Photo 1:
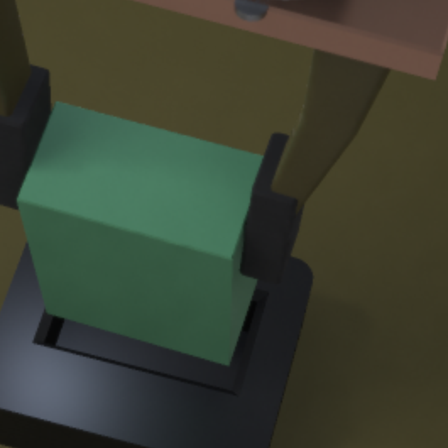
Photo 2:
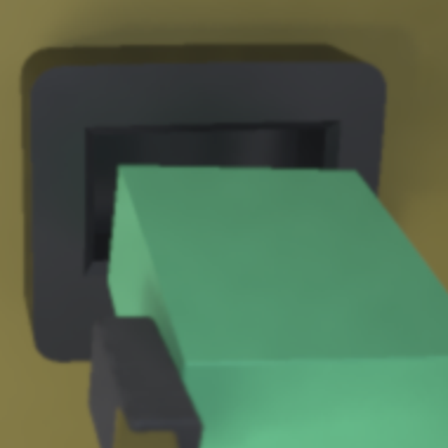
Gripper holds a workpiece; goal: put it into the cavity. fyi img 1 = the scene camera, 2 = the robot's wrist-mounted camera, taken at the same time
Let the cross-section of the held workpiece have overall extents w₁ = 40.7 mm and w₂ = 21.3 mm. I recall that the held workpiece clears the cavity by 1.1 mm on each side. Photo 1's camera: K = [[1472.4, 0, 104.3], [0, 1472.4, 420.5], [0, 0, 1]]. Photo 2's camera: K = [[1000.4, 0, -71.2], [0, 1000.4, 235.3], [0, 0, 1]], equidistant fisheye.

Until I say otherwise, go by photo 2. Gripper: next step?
Tilt the workpiece's back end 9 degrees up in the image, pivoting on its leading end. Turn it 3 degrees counterclockwise, as seen from its back end. Move the workpiece 1.1 mm up in the image. Then guide it straight in.
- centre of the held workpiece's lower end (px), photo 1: (152, 295)
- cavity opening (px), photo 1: (151, 317)
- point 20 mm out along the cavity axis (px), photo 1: (154, 268)
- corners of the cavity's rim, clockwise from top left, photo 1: (74, 251), (258, 297), (232, 386), (43, 337)
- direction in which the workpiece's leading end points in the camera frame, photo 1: [0.07, 0.32, 0.94]
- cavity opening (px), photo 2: (214, 198)
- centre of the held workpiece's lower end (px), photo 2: (232, 225)
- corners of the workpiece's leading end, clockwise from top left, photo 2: (119, 165), (355, 170), (331, 279), (108, 279)
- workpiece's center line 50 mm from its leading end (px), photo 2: (322, 415)
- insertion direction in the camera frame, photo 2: [0.00, -0.35, 0.94]
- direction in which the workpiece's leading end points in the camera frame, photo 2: [0.02, -0.49, 0.87]
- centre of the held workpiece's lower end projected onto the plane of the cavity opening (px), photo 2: (215, 204)
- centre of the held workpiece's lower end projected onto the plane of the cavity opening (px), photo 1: (151, 321)
